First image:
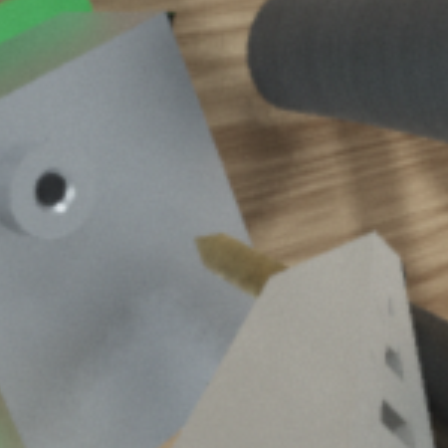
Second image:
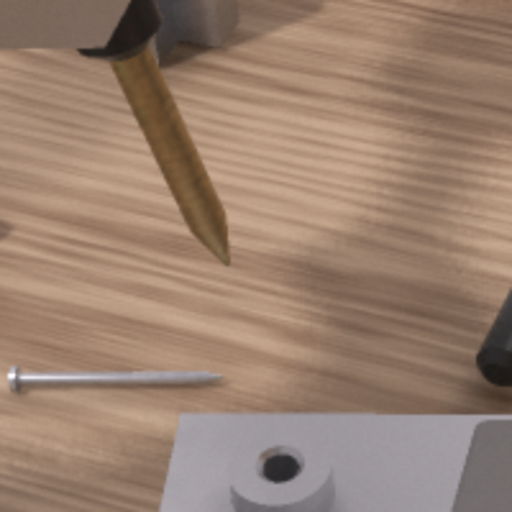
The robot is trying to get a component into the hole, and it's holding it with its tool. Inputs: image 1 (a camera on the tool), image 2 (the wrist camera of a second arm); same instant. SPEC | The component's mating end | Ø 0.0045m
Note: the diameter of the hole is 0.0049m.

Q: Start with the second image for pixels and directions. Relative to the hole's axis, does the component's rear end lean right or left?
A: left
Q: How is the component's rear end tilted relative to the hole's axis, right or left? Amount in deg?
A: 13 degrees left
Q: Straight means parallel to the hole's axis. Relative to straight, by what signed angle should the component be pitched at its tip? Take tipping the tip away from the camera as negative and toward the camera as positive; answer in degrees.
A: -5°
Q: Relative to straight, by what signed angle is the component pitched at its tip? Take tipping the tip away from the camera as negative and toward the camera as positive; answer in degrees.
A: +5°
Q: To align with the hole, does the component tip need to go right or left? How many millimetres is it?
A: 2.7 mm right
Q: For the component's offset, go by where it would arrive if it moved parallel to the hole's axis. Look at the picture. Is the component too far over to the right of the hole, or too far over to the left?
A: left
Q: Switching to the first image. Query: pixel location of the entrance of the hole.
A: (54, 190)
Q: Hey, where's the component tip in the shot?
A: (196, 239)
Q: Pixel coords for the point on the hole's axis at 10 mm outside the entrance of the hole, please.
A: (91, 197)
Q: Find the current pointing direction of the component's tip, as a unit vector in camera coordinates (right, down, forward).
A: [-0.51, -0.03, 0.86]
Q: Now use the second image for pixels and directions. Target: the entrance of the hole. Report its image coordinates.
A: (279, 464)
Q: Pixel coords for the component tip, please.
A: (227, 264)
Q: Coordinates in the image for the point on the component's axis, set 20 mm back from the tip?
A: (164, 130)
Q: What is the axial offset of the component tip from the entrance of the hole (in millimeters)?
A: 37.3
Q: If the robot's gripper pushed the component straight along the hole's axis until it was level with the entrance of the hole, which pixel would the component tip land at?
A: (259, 470)
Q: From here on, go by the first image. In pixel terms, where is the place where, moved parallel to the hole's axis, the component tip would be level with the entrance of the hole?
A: (42, 206)
